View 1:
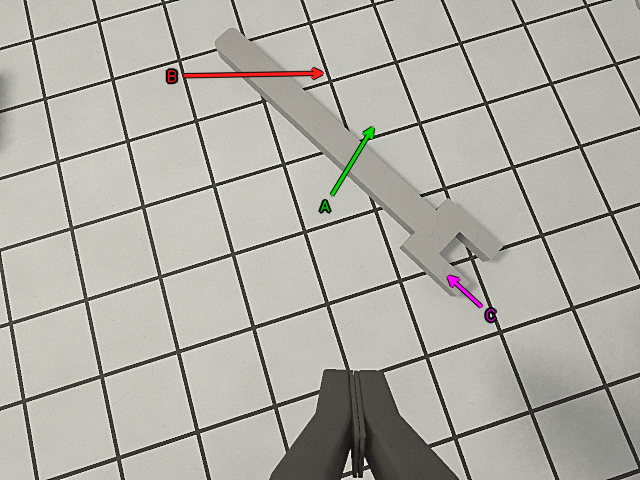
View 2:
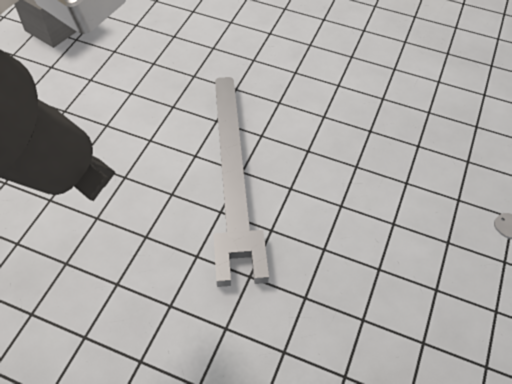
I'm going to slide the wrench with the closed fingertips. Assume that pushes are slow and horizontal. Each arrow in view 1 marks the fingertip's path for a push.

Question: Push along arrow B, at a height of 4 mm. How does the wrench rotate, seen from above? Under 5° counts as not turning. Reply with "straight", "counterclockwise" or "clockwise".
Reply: clockwise

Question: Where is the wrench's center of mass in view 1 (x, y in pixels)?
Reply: (354, 159)
